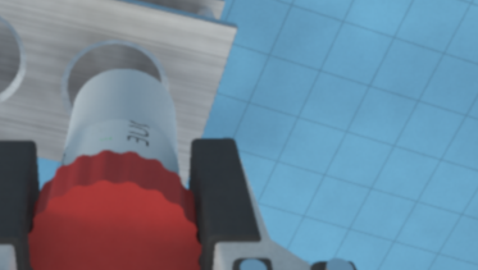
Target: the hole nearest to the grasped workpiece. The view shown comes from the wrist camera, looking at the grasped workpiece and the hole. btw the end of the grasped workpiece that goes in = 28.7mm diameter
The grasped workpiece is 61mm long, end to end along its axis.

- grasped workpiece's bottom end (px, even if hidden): (124, 113)
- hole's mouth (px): (114, 90)
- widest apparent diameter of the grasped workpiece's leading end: 91 px
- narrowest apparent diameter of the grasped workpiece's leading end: 80 px
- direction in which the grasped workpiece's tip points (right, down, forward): [0.05, -0.41, 0.91]
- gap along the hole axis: 22.8 mm
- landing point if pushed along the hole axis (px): (122, 80)
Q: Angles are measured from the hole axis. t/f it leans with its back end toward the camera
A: false
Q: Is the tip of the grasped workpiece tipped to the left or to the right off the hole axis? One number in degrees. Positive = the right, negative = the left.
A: 3
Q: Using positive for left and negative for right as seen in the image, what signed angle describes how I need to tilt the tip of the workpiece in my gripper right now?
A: 3°
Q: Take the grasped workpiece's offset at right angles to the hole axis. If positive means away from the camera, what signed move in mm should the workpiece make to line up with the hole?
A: +3.3 mm
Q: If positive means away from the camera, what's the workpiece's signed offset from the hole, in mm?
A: -3.3 mm
